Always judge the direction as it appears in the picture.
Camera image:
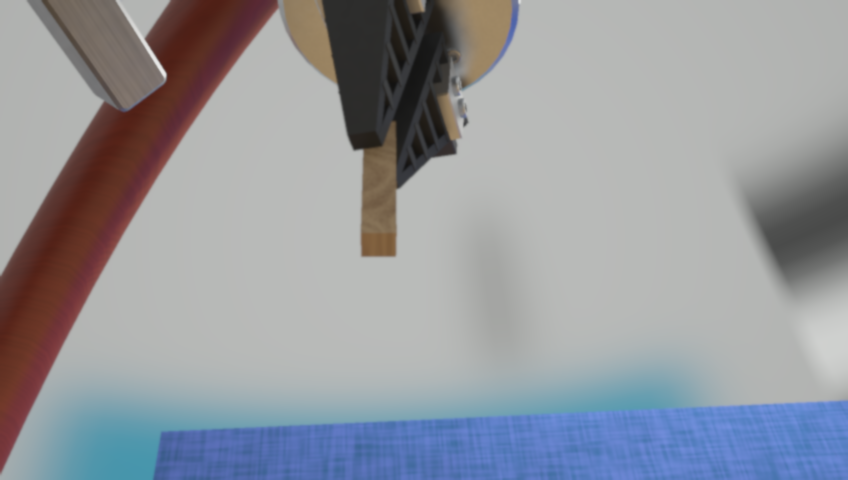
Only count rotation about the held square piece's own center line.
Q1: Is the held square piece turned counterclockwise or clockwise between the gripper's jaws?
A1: Clockwise
